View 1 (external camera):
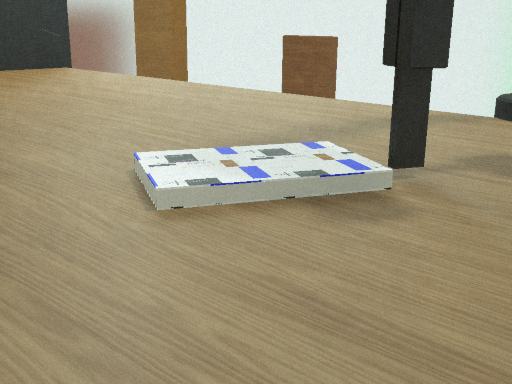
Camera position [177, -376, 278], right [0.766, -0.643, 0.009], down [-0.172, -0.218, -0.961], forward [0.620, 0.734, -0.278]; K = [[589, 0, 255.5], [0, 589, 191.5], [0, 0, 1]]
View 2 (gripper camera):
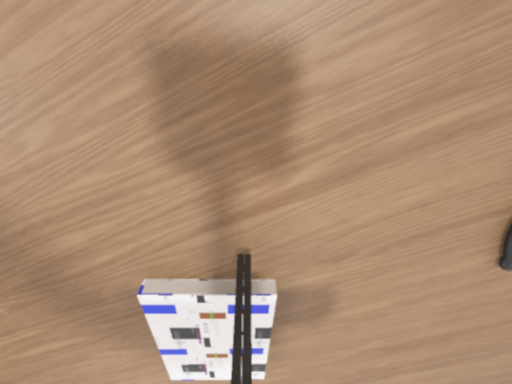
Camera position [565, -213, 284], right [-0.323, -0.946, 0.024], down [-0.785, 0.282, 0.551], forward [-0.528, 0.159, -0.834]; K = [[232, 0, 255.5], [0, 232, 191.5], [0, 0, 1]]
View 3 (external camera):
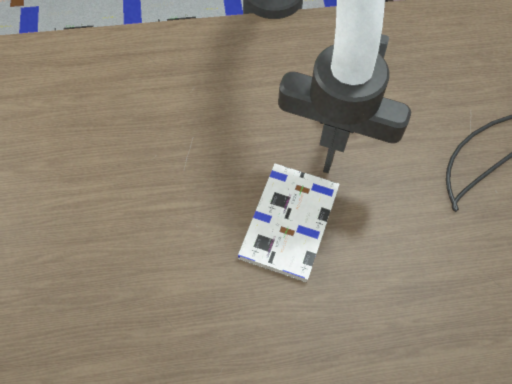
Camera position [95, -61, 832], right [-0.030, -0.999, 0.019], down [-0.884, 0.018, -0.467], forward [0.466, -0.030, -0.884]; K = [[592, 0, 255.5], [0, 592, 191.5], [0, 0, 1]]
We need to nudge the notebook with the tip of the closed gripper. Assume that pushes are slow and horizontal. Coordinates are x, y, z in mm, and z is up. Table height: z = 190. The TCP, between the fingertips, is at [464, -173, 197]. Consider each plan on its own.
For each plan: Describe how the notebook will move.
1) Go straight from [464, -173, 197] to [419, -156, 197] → It slides, and turns clockwise by about 10° (seen from above).
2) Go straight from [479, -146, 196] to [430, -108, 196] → It slides, and turns counterclockwise by about 15° (seen from above).
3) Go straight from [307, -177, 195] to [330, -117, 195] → It slides, and turns clockwise by about 15° (seen from above).
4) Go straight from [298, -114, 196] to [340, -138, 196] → It slides, and turns counterclockwise by about 10° (seen from above).
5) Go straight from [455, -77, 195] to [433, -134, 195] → It slides, and turns clockwise by about 25° (seen from above).
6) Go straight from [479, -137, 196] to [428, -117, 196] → It slides, and turns counterclockwise by about 10° (seen from above).
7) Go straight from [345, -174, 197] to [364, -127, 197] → It slides, and turns clockwise by about 10° (seen from above).
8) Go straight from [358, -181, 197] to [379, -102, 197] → It slides, and turns clockwise by about 20° (seen from above).
